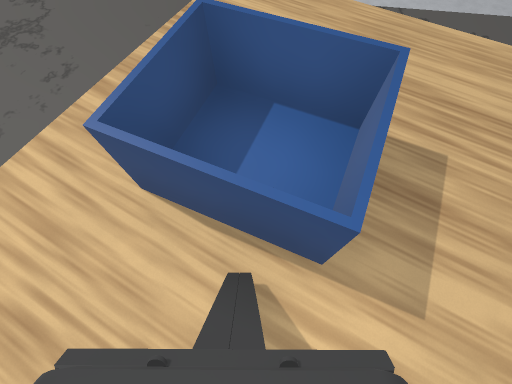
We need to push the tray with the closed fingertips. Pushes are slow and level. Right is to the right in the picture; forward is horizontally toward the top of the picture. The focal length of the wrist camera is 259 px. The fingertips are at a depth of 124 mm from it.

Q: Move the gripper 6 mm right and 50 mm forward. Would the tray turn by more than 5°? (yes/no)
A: no

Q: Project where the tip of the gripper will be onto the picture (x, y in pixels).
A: [252, 182]

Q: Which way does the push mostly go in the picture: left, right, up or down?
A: up

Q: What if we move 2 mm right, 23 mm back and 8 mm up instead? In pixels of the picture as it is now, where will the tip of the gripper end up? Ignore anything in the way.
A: [241, 331]
